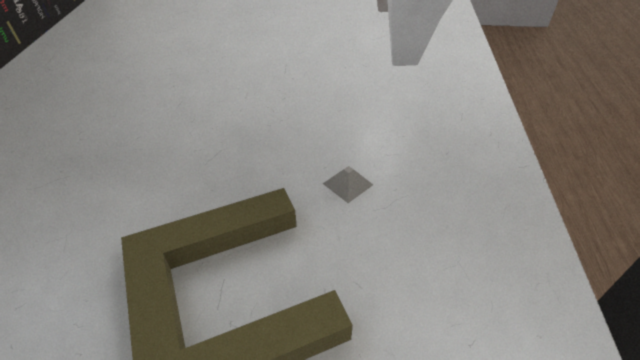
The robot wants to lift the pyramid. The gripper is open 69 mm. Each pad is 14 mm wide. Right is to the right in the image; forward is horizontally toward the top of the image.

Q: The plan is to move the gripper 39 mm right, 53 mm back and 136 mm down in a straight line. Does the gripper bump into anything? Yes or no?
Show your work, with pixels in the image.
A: Path of the gripper's tip: (395, 35) to (434, 235)
Height above the table: 130 mm to -7 mm
After 145 mm, a finger hits the table at (417, 194).
Answer: Yes
